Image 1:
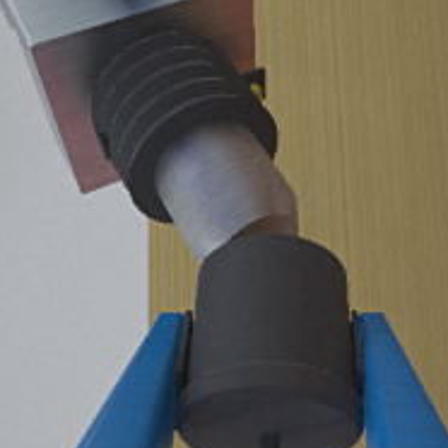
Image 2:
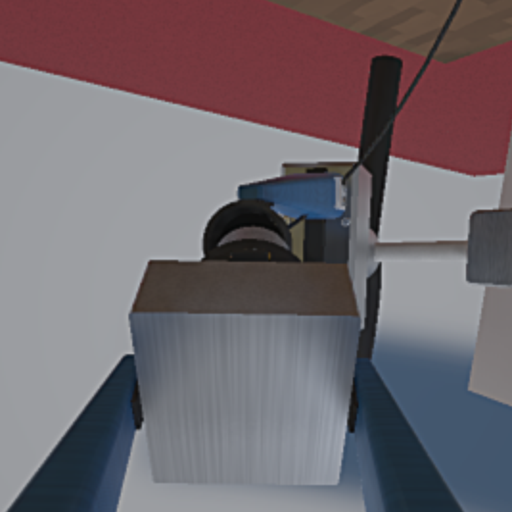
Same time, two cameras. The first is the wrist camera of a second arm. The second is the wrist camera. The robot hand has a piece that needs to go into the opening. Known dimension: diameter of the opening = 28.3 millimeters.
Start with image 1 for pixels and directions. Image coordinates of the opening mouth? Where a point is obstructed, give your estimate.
[272, 282]
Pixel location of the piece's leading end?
[259, 247]
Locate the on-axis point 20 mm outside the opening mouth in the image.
[273, 216]
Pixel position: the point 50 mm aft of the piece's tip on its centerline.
[174, 114]
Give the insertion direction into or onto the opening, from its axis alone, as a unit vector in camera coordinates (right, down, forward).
[0.00, 0.79, -0.61]
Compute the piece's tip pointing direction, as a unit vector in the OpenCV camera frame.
[0.48, 0.72, -0.50]
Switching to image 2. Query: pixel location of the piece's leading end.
[253, 252]
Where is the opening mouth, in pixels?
[245, 244]
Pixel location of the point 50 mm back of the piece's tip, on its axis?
[249, 331]
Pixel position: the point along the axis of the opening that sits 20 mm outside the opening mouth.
[241, 243]
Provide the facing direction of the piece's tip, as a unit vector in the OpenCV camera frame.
[-0.01, -0.56, 0.83]
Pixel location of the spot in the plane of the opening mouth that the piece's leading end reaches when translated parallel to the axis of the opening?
[254, 252]
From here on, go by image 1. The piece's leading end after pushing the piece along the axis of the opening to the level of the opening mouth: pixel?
[258, 273]
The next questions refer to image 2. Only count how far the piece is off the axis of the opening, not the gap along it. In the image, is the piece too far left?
No
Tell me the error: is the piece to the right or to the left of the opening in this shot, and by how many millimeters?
To the right, 3.4 millimeters
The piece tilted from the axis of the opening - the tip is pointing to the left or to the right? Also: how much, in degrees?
left, 2°
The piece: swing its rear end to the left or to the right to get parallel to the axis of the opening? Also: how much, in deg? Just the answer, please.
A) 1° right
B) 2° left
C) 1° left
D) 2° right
B
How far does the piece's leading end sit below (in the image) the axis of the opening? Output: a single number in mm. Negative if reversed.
3.2
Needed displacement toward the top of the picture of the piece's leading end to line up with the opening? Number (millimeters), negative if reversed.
3.2
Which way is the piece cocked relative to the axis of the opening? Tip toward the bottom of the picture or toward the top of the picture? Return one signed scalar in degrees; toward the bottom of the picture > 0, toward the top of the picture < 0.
-29
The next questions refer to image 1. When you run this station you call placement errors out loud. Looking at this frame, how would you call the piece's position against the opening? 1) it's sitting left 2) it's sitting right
1
